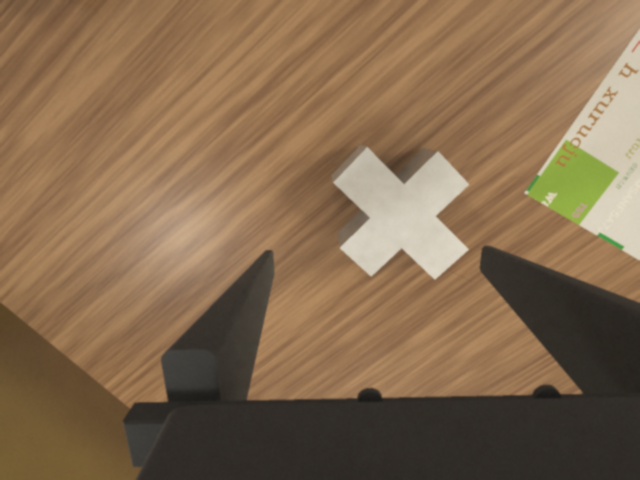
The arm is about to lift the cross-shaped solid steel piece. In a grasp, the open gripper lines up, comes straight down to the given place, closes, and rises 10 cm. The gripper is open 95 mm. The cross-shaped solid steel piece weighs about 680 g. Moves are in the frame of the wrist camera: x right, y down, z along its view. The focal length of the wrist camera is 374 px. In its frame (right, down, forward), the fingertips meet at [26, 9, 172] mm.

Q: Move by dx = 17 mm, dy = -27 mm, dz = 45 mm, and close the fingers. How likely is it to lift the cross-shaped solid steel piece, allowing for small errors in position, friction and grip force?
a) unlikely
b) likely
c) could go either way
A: b

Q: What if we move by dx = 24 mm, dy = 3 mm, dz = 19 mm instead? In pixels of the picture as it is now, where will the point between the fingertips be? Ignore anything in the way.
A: [418, 264]

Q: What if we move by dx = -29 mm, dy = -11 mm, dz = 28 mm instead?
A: [314, 236]
